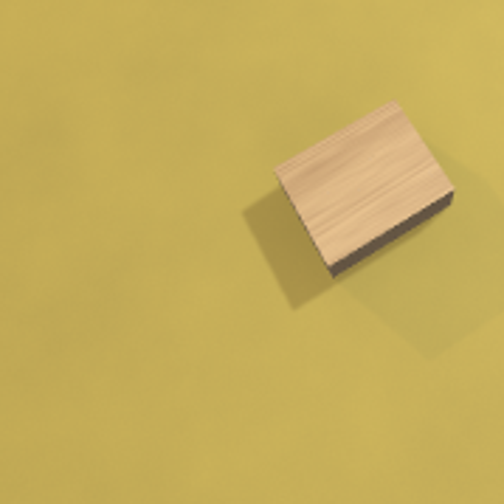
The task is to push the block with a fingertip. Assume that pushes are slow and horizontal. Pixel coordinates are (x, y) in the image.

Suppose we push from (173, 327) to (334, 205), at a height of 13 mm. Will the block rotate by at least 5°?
No.
